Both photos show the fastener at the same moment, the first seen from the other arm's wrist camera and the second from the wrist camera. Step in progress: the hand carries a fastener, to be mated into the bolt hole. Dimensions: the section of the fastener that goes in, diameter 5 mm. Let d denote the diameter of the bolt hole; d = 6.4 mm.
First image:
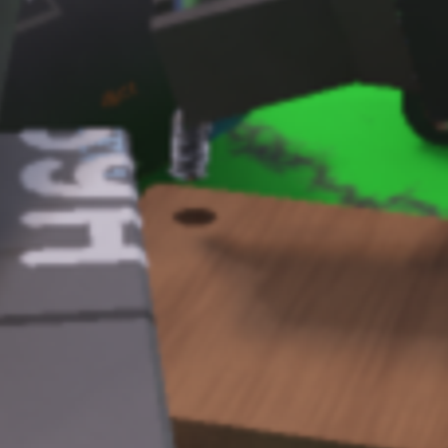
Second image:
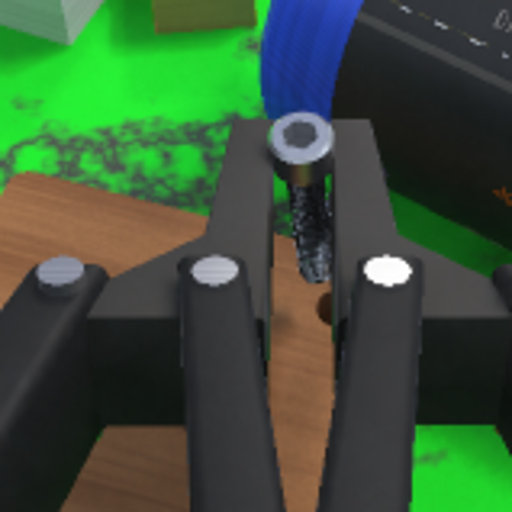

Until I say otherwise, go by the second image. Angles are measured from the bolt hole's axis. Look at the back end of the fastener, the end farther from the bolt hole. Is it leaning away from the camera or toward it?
Toward it
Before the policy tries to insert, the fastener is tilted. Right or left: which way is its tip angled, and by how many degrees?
Right, 4 degrees
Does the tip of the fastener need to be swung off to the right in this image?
No.
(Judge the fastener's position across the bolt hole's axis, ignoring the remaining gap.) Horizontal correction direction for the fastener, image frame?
right
